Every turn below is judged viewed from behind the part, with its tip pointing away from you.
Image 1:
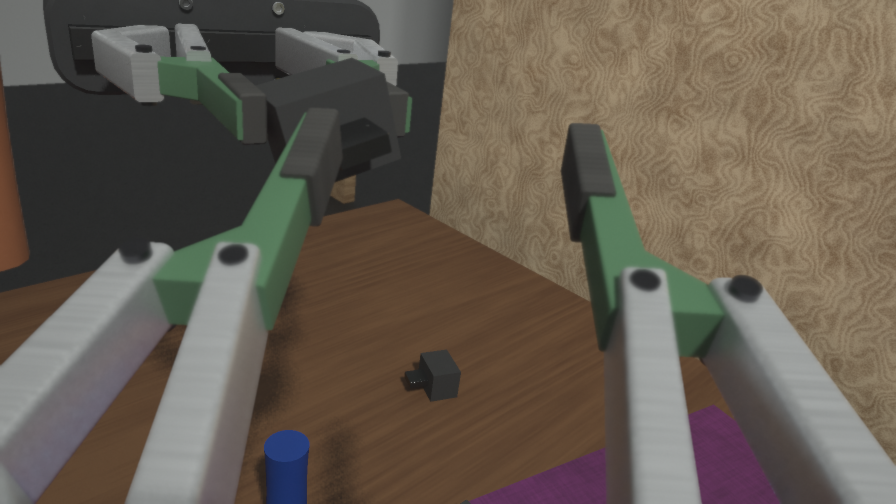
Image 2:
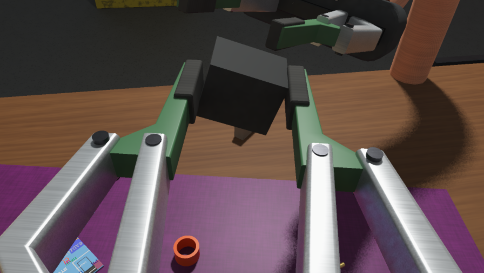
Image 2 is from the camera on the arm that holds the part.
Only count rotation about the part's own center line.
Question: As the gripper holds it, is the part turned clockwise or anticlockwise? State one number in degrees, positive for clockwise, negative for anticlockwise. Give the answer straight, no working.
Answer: 16
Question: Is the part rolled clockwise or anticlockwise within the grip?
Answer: Clockwise
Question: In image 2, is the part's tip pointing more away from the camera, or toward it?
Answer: Away
